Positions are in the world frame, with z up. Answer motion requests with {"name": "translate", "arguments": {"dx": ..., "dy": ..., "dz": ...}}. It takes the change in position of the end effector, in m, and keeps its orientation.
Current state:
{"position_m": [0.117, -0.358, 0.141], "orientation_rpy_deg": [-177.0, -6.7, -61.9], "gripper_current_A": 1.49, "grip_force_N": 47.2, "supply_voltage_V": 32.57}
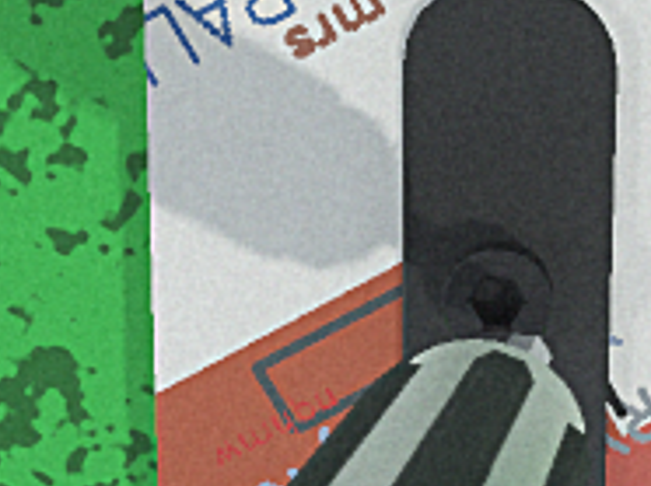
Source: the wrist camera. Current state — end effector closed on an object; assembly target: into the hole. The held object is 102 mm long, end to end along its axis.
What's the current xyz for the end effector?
[0.117, -0.358, 0.141]
